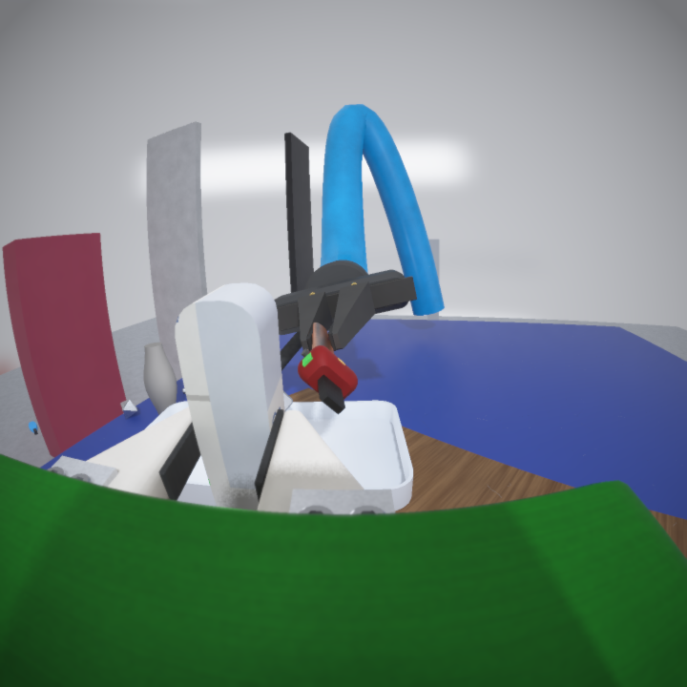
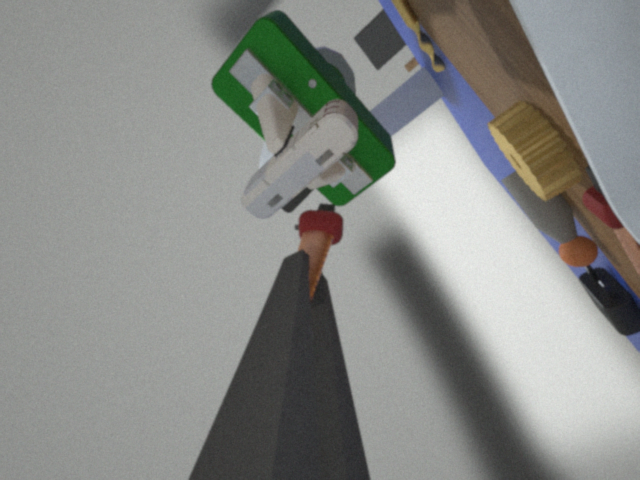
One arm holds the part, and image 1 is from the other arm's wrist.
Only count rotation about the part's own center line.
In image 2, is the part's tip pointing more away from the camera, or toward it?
away

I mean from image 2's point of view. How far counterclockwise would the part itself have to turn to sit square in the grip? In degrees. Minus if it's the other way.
31
